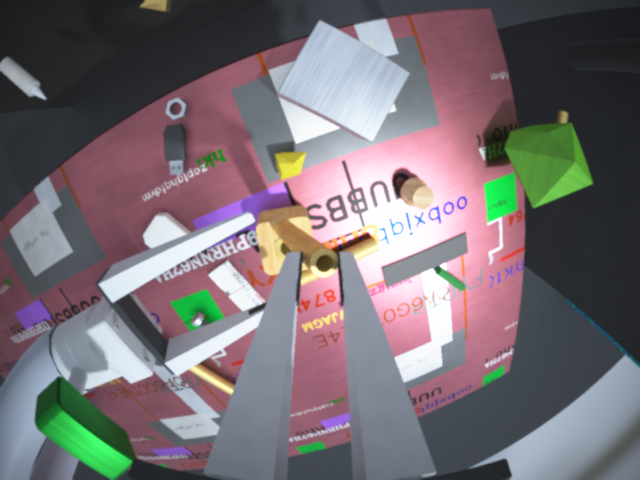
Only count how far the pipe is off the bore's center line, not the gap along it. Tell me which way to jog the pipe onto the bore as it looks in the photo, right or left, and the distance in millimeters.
Right, 3 millimeters
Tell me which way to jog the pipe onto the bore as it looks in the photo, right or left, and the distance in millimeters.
Right, 3 millimeters
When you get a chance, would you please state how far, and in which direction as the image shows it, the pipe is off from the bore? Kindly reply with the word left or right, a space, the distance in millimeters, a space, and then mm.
left 3 mm
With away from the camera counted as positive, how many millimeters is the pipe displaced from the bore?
-18 mm
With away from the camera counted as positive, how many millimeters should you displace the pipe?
18 mm
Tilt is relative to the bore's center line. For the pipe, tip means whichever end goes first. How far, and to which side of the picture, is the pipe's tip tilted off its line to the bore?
11.2° to the left
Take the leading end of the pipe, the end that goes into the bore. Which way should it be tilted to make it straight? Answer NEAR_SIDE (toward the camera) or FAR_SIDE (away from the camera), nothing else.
NEAR_SIDE
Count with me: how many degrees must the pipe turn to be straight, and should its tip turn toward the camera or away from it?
10.3 degrees, toward the camera.
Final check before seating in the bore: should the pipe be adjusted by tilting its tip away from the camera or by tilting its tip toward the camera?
It should be adjusted by tilting its tip 10.3° toward the camera.
